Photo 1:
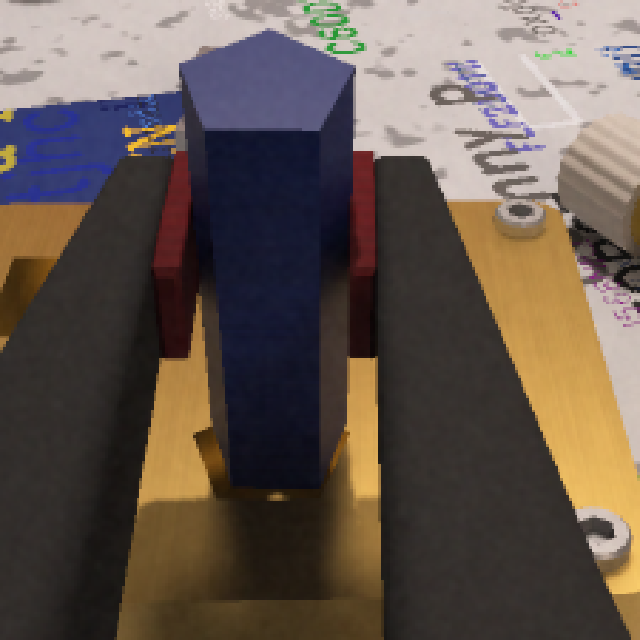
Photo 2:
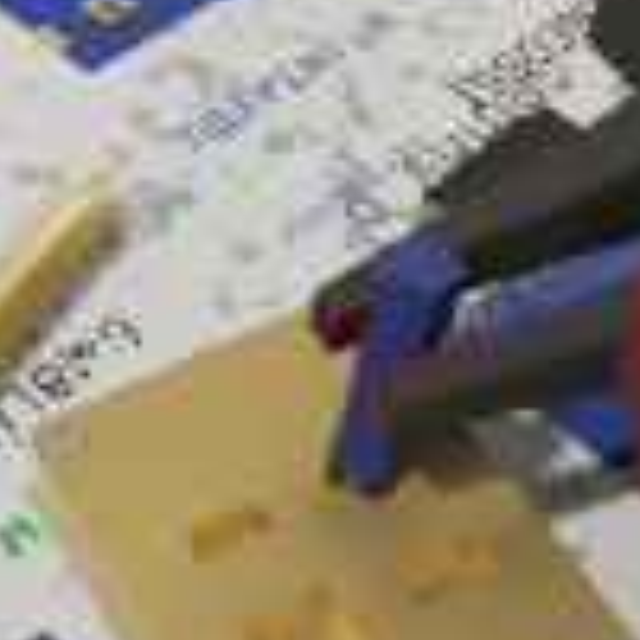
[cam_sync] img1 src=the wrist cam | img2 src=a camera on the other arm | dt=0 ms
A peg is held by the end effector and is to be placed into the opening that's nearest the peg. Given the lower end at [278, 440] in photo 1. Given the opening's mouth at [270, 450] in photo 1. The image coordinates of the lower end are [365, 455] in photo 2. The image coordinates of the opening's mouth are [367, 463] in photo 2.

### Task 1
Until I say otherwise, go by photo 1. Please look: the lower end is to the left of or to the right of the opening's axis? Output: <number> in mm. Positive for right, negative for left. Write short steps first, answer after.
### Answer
Lower end at [278, 440], opening at [270, 450]
Gap along the axis ≈ 1.2 mm
Pushed straight in, it lands at [278, 450]
Its miss has a component of 7.9 px right
Scale that way ≈ 10.78 px/mm
Offset = 7.9 / 10.78 = 0.7 mm
=> 0.7
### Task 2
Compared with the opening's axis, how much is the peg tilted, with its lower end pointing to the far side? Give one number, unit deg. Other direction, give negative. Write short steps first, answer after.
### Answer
If it were straight, the peg would be seen about 49° from end-on
It's seen about 38° from end-on
Its tail end leans 49 - 38 = 11° to the near side, so its lower end points to the far side
=> 11
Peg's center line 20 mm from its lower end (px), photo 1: [273, 289]
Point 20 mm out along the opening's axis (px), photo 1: [262, 272]
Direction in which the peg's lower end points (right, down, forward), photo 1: [-0.03, 0.73, 0.68]
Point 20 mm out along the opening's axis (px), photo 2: [374, 384]
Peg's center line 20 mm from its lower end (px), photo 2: [392, 366]
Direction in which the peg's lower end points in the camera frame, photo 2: [-0.13, 0.70, 0.70]
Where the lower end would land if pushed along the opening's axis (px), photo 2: [365, 460]
